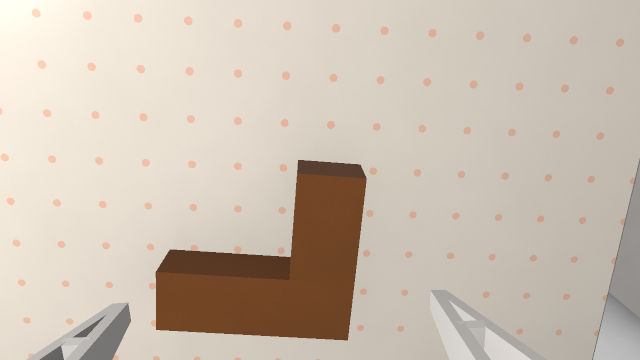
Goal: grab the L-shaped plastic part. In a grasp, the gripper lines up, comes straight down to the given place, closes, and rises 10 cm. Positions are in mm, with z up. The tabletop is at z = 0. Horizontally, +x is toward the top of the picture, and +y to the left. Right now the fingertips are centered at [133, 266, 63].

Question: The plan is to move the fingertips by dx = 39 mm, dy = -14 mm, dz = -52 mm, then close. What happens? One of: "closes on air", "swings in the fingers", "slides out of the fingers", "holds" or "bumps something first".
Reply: closes on air

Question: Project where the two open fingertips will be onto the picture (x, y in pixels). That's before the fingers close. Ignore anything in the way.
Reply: [198, 152] and [437, 144]

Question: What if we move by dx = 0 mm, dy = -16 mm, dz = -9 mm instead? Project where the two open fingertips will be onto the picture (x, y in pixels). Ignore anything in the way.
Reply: [188, 296] and [471, 284]
